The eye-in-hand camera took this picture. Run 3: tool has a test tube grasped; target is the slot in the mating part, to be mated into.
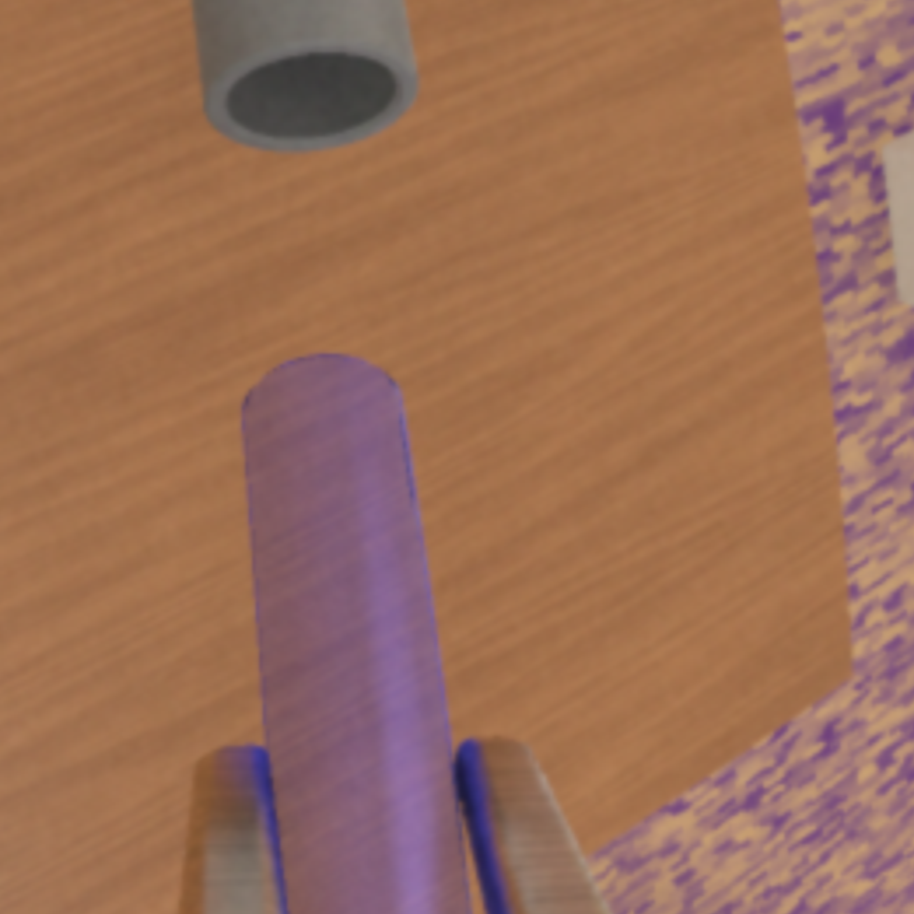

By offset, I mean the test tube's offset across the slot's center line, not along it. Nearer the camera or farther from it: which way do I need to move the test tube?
Nearer the camera.
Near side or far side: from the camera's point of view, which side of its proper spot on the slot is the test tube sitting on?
Far side
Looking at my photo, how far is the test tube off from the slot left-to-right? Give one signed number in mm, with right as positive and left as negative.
-2.7 mm
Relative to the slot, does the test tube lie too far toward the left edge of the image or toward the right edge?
It lies too far toward the left edge.
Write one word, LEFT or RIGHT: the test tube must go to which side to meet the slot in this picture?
RIGHT
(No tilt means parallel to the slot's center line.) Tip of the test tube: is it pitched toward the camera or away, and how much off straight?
Away, 19°
